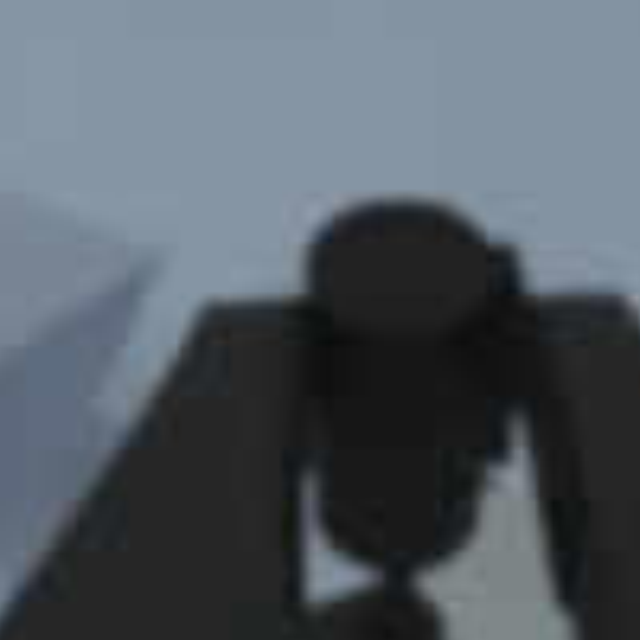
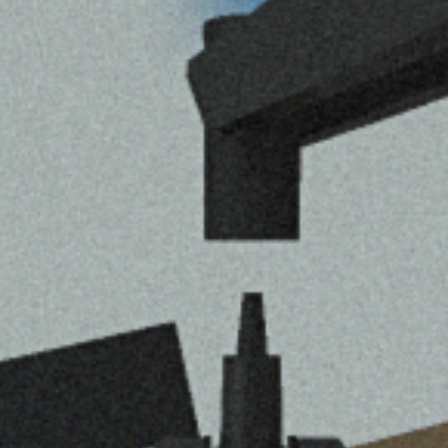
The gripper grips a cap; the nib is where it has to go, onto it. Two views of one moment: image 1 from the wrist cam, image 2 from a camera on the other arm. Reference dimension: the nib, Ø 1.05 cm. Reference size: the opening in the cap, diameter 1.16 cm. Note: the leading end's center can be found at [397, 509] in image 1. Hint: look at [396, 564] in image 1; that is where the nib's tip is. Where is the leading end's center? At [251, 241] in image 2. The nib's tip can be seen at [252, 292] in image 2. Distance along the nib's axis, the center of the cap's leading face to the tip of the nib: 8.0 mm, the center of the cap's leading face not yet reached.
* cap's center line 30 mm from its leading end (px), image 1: [399, 277]
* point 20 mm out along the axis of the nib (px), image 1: [398, 425]
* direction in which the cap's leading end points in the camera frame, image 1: [0.01, 0.66, 0.75]
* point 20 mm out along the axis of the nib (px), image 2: [253, 160]
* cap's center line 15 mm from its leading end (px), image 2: [252, 140]
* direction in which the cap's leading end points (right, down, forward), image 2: [0.00, 0.98, 0.22]
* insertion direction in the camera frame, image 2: [0.00, 0.98, 0.22]
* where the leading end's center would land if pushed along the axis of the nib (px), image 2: [251, 292]
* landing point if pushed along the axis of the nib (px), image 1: [396, 562]
